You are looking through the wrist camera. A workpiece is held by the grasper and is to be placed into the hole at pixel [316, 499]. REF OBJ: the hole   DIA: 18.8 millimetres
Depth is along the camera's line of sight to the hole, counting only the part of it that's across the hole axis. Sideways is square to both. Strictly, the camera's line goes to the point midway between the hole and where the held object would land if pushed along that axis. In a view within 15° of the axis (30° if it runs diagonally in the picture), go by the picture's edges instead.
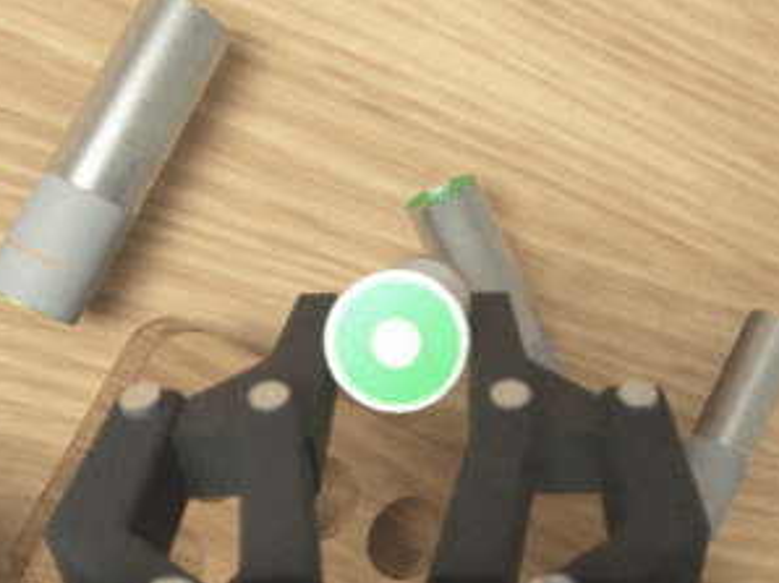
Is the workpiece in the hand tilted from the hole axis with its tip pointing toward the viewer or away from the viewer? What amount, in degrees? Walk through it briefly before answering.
Tip at (426, 301)
50 mm back along its center line: (406, 329)
If it were straight, that would be at (576, 333)
The difference has a component of 132.9 px toward the viewer
At about 5.91 px/mm, that's 132.9 / 5.91 = 22.5 mm
Its back end leans asin(22.5 / 50) = 27° that way, so its tip points away from the viewer
So: 27° away
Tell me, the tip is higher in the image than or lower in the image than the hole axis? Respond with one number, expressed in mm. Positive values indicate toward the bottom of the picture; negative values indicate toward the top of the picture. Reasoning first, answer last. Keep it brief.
Tip at (426, 301), hole at (316, 499)
Gap along the axis ≈ 20.6 mm
Pushed straight in, it lands at (382, 291)
Its miss has a component of 216.0 px toward the top of the picture
Scale that way ≈ 4.84 px/mm
Offset = 216.0 / 4.84 = 44.6 mm
So: -44.6
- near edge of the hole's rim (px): (277, 484)
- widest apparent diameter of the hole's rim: 94 px
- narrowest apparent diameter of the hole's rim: 81 px
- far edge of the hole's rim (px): (354, 514)
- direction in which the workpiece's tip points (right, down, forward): [-0.02, -0.09, 1.00]
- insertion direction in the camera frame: [-0.51, -0.10, 0.85]
